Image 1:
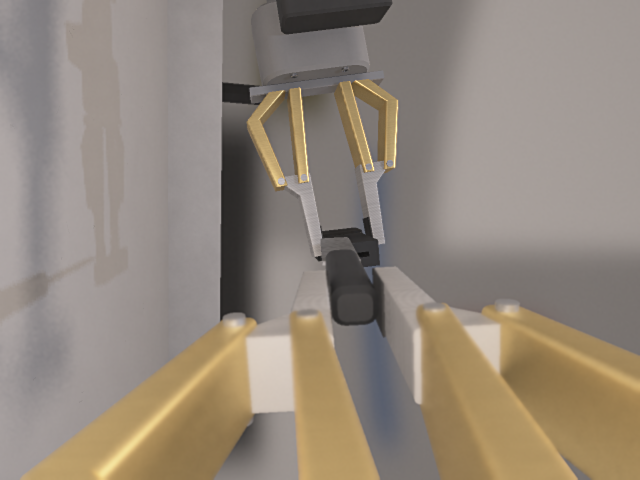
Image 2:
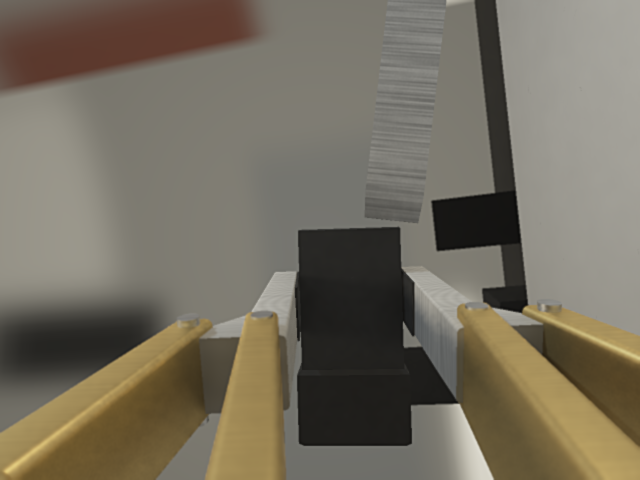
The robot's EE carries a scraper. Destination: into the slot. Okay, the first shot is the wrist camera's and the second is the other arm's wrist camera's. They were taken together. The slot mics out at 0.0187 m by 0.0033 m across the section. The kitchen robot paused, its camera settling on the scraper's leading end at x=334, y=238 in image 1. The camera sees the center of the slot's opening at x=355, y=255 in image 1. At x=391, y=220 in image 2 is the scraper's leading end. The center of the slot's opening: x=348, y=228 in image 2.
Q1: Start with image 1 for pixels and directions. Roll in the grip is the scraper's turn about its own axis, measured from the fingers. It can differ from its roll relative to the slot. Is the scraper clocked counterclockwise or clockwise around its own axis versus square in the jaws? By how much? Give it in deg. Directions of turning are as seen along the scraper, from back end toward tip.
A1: 0°
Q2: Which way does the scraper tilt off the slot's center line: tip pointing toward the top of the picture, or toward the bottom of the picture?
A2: up
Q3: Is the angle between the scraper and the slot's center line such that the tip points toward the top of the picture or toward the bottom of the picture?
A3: up
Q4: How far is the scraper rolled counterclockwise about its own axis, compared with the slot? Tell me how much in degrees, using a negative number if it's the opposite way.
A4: -2
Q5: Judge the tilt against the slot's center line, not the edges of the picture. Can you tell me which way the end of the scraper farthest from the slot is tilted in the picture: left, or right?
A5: Left
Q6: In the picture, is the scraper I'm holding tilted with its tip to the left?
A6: No
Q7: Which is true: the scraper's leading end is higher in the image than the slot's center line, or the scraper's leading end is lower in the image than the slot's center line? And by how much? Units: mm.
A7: higher, 11 mm
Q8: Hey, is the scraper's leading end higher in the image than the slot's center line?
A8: yes
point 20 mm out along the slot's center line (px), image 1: x=363, y=261
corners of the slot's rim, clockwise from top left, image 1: x=340, y=254, x=369, y=251, x=369, y=256, x=340, y=259
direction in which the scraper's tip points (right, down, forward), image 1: [-0.01, -0.15, 0.99]
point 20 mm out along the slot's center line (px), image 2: x=346, y=169
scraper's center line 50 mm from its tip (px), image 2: x=410, y=55
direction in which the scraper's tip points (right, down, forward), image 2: [-0.12, 0.99, 0.00]
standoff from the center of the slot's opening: 2 mm
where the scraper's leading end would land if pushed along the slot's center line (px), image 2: x=391, y=226
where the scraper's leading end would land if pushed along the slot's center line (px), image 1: x=333, y=238
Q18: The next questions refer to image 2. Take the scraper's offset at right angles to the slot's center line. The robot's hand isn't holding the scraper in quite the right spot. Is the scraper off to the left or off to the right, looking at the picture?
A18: It's off to the right.
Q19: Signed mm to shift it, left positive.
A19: 14 mm
